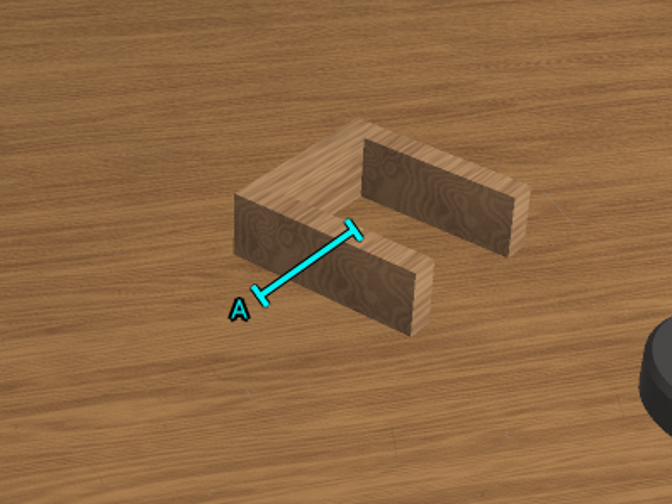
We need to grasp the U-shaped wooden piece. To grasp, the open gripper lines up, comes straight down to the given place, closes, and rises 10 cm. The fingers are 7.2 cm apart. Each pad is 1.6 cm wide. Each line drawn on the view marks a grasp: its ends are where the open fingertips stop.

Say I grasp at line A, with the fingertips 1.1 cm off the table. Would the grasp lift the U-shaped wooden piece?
Yes.
